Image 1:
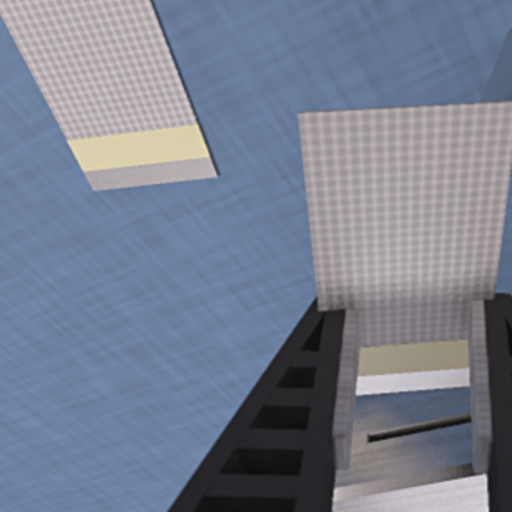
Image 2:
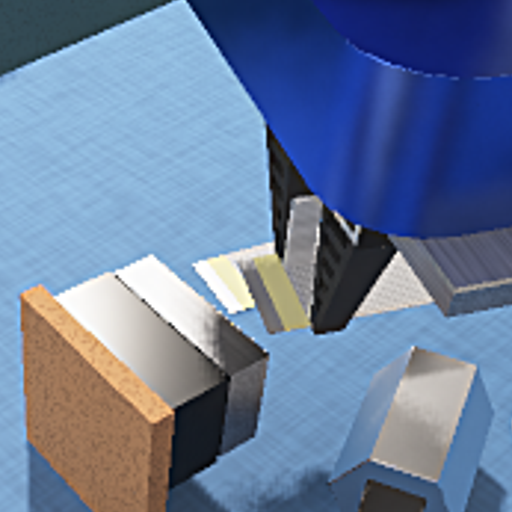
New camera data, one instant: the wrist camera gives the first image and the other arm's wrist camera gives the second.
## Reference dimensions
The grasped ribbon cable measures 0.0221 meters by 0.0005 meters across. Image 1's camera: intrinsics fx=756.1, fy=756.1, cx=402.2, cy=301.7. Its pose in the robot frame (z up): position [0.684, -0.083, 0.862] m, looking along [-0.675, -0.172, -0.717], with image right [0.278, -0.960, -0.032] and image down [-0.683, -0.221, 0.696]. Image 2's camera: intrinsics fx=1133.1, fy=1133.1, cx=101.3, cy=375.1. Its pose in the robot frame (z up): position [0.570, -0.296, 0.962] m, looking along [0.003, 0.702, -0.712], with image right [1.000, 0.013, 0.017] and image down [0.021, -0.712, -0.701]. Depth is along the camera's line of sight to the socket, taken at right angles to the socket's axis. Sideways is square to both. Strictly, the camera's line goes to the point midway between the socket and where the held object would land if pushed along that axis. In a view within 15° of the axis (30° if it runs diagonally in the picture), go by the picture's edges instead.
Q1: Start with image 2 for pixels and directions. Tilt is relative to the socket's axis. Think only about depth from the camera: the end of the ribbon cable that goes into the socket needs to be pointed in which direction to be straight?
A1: Toward the camera
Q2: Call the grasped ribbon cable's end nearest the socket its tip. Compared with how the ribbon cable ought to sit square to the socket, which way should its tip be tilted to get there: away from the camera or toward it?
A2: Toward it
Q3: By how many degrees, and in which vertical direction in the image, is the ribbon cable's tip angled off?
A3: 16° up
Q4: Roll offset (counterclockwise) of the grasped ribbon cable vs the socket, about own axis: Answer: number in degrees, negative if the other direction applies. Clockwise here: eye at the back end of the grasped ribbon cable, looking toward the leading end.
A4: 8
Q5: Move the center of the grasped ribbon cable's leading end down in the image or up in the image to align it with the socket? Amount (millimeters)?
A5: down, 2.1 mm
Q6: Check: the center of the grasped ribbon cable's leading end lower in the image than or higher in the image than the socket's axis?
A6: higher
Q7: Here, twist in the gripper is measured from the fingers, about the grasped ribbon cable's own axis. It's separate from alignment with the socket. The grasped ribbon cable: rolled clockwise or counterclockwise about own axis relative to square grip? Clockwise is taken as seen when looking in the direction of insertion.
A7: counterclockwise
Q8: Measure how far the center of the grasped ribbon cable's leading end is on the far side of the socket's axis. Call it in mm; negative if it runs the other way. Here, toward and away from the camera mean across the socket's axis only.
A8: -2.5
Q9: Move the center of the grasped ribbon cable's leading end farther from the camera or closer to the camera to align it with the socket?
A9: farther
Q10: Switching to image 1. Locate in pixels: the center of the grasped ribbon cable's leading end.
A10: (406, 389)
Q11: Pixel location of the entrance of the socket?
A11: (437, 424)
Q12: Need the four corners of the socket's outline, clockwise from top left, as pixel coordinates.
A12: (369, 434), (508, 405), (509, 413), (368, 441)
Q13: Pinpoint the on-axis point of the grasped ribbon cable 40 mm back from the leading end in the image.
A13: (409, 150)
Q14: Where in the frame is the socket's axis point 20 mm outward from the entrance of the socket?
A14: (390, 341)
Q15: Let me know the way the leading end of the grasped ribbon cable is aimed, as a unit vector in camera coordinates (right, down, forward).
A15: [-0.01, 0.71, 0.71]
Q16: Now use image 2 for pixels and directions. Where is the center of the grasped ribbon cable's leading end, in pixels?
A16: (251, 296)
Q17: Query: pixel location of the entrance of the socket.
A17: (206, 330)
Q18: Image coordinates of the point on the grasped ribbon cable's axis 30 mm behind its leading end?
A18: (374, 274)
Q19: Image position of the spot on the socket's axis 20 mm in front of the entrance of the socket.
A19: (273, 296)
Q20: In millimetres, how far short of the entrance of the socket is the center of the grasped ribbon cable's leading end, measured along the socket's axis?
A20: 13.1 mm
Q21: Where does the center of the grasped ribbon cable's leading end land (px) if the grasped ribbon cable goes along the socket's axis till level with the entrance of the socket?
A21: (207, 319)
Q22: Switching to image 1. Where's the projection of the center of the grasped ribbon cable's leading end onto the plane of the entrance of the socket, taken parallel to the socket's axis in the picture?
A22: (436, 441)
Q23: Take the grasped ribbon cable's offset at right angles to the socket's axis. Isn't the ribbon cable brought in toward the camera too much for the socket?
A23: Yes
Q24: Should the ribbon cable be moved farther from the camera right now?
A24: Yes
